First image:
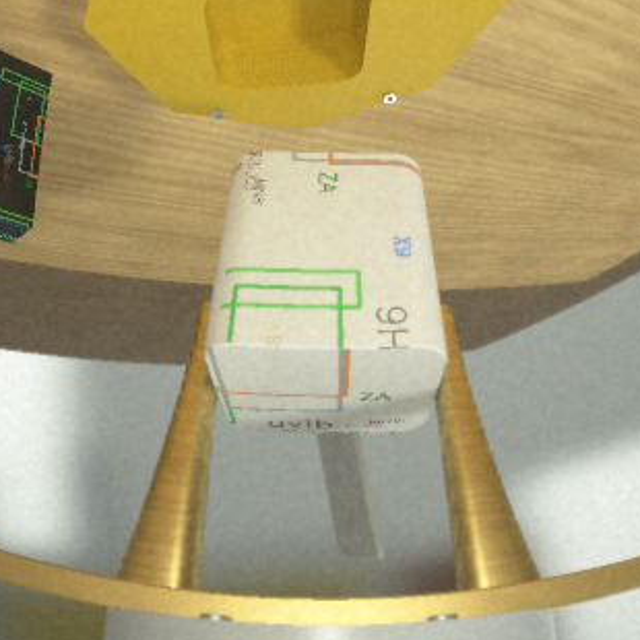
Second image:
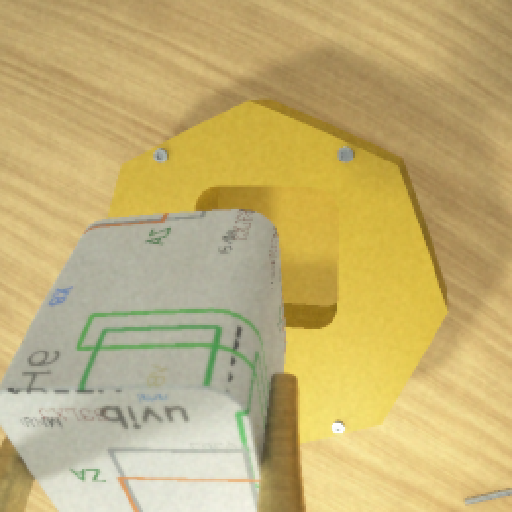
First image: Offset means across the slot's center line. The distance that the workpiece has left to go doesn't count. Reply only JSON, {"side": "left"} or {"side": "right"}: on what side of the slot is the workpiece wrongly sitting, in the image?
{"side": "right"}
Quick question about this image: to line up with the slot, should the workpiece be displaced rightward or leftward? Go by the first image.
It should be displaced leftward.
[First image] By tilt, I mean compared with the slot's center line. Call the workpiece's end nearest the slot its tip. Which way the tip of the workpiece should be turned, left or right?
It should be turned to the left.
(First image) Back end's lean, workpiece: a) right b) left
b
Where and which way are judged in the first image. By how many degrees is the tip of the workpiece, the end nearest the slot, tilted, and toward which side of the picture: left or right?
8° to the right
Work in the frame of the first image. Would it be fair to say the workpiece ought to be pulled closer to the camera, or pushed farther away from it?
pulled
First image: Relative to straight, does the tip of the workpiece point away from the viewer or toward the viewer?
away
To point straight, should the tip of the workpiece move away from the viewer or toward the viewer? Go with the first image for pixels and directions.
toward
